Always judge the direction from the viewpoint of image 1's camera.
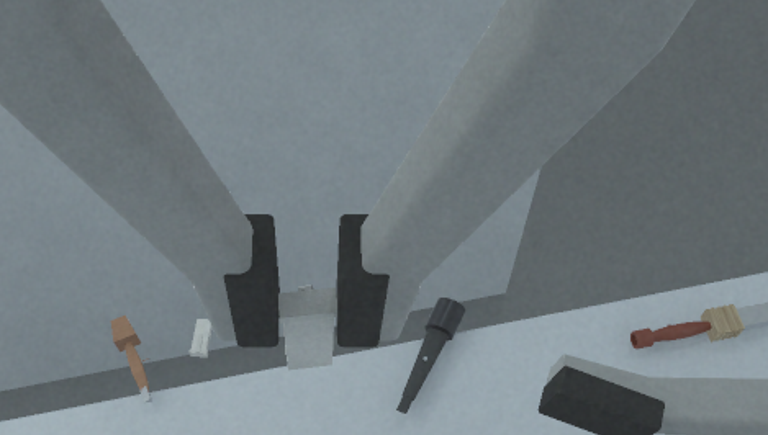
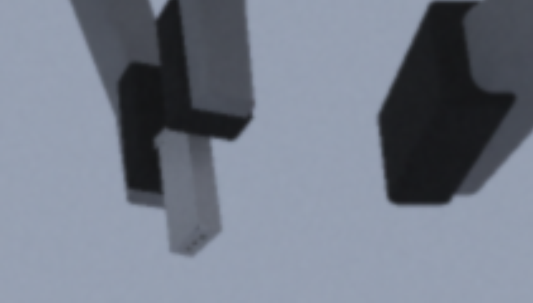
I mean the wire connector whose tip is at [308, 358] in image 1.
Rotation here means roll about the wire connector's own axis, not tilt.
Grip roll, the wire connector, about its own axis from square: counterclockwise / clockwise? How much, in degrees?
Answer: 7° counterclockwise
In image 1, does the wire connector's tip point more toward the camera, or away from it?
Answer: away
